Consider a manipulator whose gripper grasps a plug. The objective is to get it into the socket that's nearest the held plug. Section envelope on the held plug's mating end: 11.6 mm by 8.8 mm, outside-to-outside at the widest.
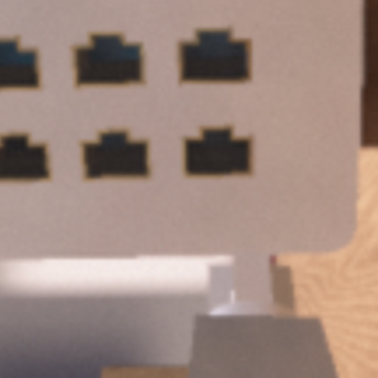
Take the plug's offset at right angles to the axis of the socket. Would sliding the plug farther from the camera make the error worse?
Yes

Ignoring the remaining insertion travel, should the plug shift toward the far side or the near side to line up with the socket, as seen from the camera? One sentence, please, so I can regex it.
It should shift toward the near side.

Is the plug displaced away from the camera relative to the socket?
Yes

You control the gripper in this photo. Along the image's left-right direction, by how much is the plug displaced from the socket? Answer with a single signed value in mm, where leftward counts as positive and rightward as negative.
-4.8 mm
